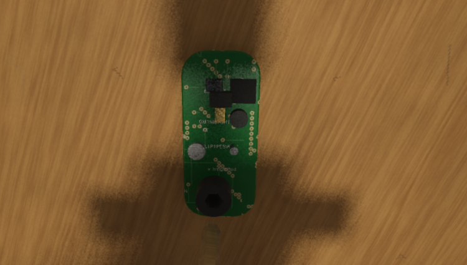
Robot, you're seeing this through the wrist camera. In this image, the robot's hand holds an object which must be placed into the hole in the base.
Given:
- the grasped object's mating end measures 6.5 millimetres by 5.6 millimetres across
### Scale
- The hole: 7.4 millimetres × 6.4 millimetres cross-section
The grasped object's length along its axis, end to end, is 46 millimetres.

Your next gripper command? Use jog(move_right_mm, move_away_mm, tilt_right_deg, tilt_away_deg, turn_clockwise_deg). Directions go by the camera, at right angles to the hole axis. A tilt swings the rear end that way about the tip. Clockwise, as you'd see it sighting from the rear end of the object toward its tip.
jog(0.0, 0.0, 1, -2, -9)

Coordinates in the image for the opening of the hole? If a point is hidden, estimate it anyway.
x=213, y=201

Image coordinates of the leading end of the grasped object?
x=211, y=229

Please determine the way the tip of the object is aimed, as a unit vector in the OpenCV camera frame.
[0.03, -0.30, 0.95]

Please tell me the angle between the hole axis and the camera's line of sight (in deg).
31

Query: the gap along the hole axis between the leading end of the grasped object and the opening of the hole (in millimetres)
19

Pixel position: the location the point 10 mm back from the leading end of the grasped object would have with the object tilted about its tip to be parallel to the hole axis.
x=210, y=248

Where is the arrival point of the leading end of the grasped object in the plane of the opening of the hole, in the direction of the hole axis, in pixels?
x=213, y=201
